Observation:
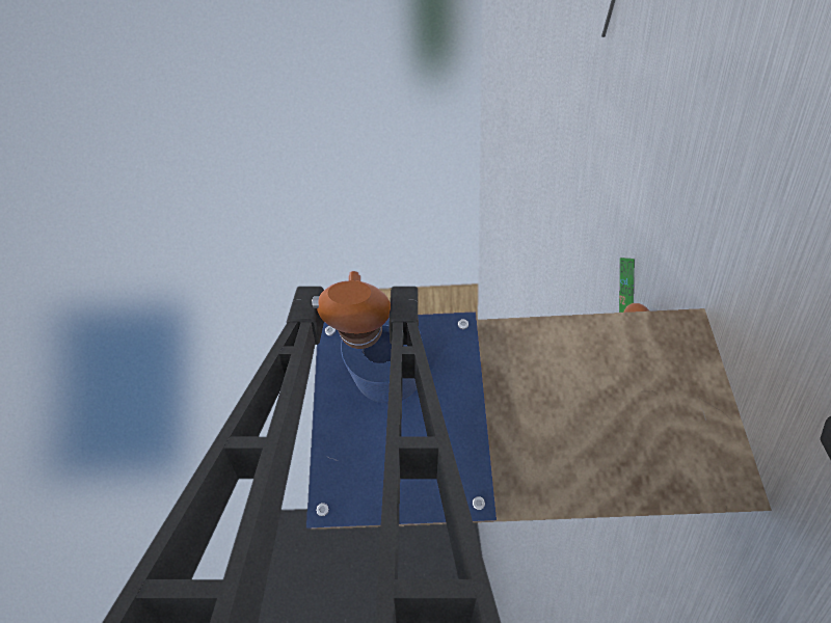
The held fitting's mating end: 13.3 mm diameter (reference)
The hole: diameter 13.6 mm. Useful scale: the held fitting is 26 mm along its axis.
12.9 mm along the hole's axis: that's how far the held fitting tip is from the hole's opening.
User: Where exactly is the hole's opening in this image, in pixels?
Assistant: [381, 343]
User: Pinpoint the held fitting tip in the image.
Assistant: [361, 329]
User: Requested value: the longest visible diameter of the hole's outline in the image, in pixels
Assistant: 40 px
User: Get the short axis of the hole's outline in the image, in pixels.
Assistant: 37 px
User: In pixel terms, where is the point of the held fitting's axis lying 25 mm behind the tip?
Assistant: [350, 294]
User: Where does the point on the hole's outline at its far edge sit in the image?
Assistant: [375, 326]
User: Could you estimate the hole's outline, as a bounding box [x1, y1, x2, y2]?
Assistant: [361, 325, 401, 362]
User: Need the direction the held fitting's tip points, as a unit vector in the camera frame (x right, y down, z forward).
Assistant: [0.01, 0.40, 0.92]
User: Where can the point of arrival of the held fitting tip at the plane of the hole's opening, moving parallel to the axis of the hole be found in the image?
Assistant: [366, 344]
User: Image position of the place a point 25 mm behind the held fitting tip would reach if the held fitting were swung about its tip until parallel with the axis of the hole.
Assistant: [347, 292]
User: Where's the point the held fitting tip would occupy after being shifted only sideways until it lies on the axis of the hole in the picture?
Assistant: [376, 328]
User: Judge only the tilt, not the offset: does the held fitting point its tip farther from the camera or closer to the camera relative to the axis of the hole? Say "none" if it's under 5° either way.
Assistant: none
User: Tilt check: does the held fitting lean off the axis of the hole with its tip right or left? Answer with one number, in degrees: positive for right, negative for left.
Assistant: -1
